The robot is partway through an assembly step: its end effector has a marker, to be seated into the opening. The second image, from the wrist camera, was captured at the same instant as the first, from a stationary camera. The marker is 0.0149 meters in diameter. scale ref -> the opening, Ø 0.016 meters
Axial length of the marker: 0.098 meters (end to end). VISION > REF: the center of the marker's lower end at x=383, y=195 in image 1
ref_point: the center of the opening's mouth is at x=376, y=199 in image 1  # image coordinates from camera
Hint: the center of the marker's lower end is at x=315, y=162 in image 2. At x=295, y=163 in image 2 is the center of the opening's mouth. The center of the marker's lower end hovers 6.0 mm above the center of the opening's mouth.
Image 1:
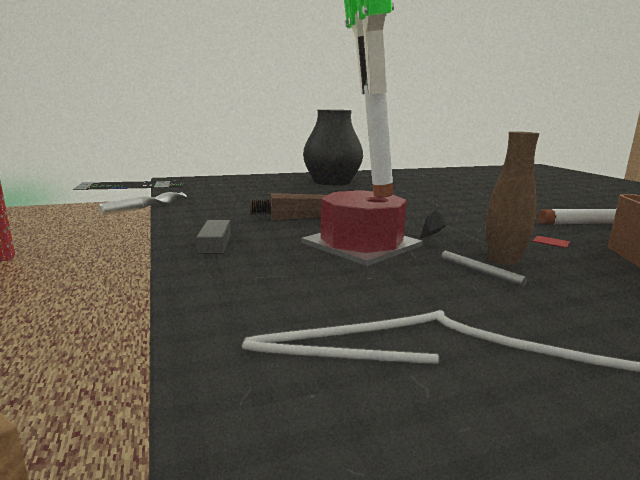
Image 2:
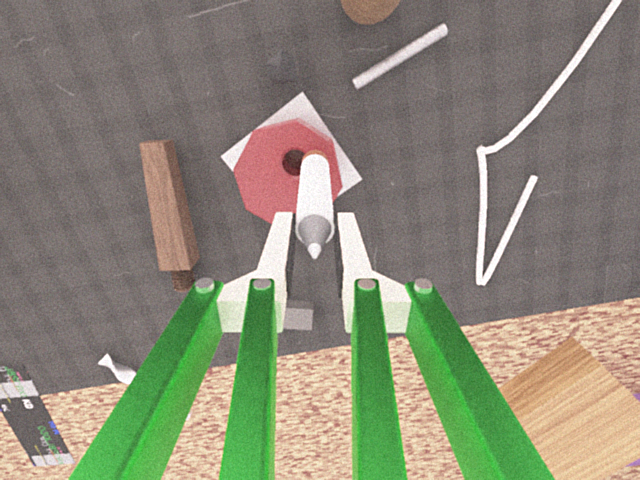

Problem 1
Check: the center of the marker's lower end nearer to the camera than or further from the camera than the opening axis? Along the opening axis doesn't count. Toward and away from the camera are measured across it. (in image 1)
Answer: nearer

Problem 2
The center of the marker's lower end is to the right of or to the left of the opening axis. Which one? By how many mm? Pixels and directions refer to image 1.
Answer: 5.0 mm right

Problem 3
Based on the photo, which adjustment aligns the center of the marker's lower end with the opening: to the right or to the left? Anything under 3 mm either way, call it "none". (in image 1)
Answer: left

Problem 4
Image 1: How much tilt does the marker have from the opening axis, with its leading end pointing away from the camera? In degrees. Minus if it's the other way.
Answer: 2.9

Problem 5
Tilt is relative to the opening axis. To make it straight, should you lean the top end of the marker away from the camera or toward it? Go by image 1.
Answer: away
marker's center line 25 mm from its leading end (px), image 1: x=380, y=162
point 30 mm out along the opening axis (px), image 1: x=379, y=160
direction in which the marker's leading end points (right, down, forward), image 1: [0.13, 0.94, 0.33]
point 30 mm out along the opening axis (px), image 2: x=291, y=173
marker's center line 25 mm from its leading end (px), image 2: x=315, y=177
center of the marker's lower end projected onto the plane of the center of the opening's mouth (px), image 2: x=315, y=160
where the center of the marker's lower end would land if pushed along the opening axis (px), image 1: x=383, y=203

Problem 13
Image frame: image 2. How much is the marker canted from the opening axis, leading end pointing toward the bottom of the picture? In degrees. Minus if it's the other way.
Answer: -8.6

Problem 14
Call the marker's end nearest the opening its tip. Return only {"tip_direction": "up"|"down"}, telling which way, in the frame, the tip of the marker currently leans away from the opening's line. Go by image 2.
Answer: {"tip_direction": "up"}
